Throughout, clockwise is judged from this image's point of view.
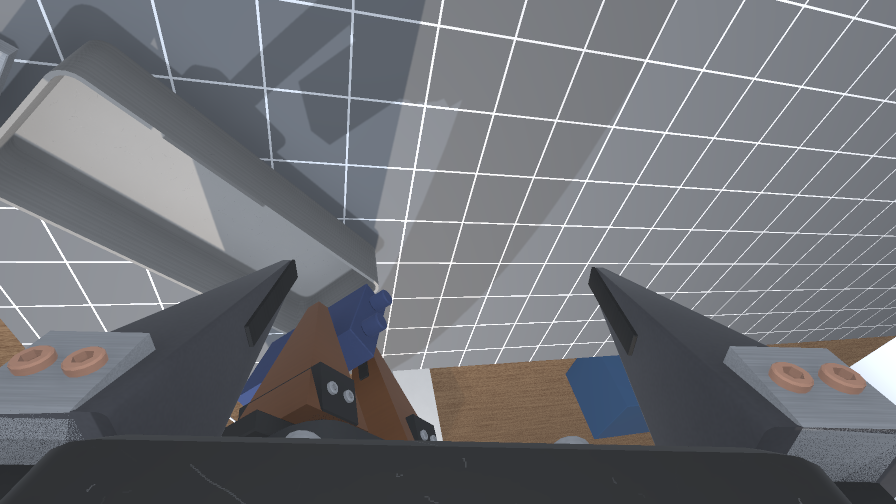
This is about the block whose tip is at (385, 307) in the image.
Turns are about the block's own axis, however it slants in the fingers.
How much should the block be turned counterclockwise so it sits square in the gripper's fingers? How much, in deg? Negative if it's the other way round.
+25
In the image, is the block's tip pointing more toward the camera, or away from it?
toward
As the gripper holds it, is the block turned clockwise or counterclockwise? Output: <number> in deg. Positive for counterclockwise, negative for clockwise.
-25
